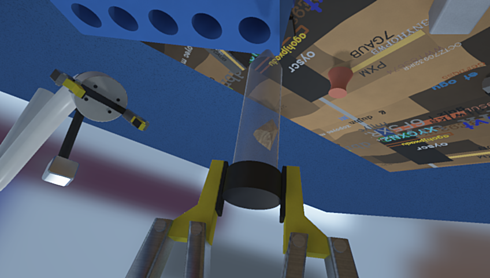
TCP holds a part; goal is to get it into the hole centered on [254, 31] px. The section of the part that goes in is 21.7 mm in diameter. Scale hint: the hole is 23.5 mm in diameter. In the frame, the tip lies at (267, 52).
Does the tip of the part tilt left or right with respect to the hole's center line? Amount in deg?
Left, 5°
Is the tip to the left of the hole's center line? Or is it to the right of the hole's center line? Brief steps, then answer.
Tip at (267, 52), hole at (254, 31)
Gap along the axis ≈ 12.8 mm
Pushed straight in, it lands at (271, 38)
Its miss has a component of 18.6 px right
Scale that way ≈ 1.41 px/mm
Offset = 18.6 / 1.41 = 13.2 mm
=> Right
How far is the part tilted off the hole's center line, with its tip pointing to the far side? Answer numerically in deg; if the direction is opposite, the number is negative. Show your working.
If it were straight, the part would be seen about 49° from end-on
It's seen about 35° from end-on
Its rear end leans 49 - 35 = 14° to the near side, so its tip points to the far side
=> 14
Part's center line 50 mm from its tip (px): (261, 105)
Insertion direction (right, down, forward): [0.25, -0.90, 0.35]
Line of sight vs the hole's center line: 45°
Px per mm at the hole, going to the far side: 1.1
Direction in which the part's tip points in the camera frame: [0.12, -0.82, 0.57]
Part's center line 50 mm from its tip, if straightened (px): (249, 114)
